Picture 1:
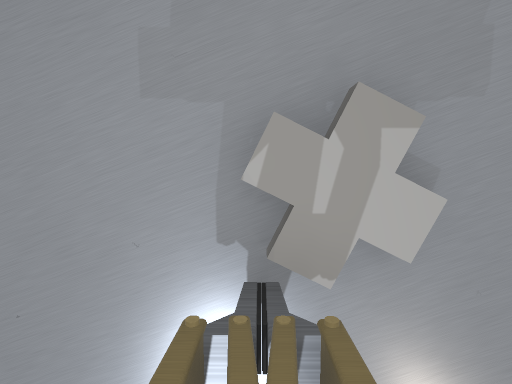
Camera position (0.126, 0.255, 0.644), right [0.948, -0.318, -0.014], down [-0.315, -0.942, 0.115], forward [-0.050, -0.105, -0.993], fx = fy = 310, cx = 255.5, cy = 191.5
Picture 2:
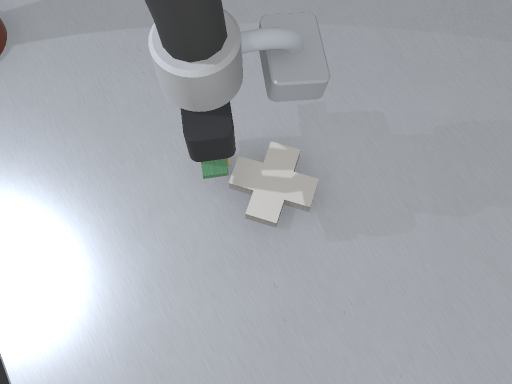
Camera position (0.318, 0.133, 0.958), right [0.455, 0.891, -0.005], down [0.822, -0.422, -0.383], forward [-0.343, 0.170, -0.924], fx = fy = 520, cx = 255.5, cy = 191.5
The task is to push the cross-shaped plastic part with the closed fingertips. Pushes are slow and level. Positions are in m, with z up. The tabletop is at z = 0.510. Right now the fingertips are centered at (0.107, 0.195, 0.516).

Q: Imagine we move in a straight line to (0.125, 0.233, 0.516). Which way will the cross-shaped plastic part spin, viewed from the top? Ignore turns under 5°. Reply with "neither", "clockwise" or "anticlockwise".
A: clockwise

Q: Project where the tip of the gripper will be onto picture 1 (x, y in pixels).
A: (274, 208)
